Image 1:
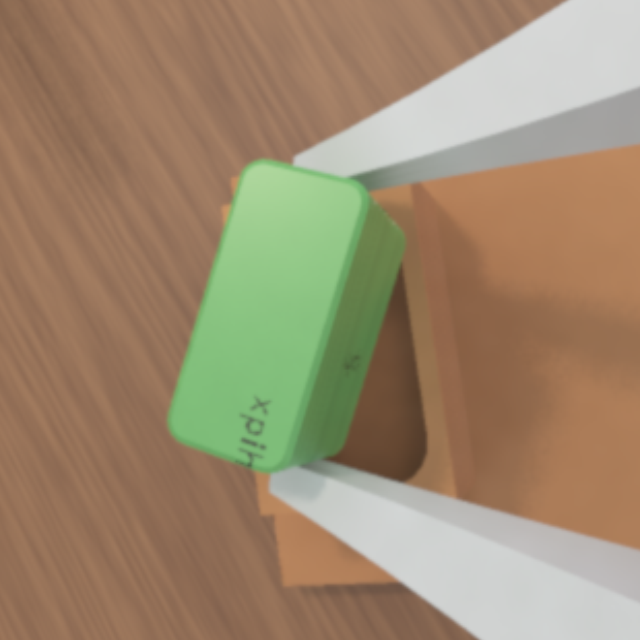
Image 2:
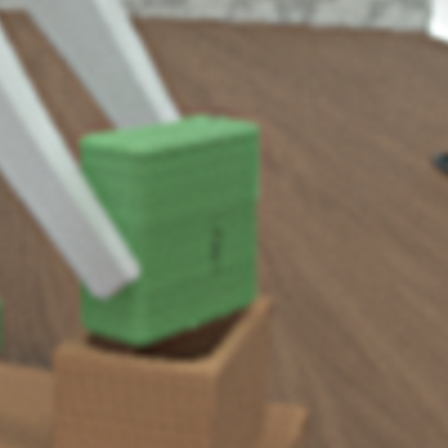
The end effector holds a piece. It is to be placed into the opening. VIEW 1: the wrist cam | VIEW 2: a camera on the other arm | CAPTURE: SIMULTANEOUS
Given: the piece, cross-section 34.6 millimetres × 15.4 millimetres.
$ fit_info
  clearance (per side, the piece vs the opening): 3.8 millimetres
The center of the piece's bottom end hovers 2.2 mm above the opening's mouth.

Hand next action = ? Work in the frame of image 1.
Twist the piece 24.6° anticlockwise, as seen from its tail end. Then guide it straight in.
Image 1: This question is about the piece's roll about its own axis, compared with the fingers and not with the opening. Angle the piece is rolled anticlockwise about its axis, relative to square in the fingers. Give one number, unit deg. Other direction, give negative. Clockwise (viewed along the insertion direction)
-12.5
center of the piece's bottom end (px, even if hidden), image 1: (323, 330)
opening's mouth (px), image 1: (332, 345)
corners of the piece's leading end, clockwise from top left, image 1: (311, 209), (405, 232), (336, 455), (245, 423)
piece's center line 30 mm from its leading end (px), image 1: (272, 316)
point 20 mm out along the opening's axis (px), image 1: (297, 342)
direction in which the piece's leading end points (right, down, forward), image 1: [0.40, 0.08, 0.91]
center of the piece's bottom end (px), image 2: (171, 315)
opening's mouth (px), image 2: (171, 323)
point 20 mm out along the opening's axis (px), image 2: (177, 217)
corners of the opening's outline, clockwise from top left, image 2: (74, 348), (145, 286), (257, 300), (204, 367)
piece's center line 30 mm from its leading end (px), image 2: (172, 153)
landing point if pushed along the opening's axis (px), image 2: (171, 327)
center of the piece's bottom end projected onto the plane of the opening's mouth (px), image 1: (327, 331)
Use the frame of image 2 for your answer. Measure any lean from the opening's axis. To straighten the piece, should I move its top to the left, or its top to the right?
Top to the right
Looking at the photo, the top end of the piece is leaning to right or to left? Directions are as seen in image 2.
left
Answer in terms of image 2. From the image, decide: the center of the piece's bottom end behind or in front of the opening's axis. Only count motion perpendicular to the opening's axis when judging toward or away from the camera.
in front
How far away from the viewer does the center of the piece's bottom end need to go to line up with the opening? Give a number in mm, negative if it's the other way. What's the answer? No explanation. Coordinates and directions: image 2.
2.3
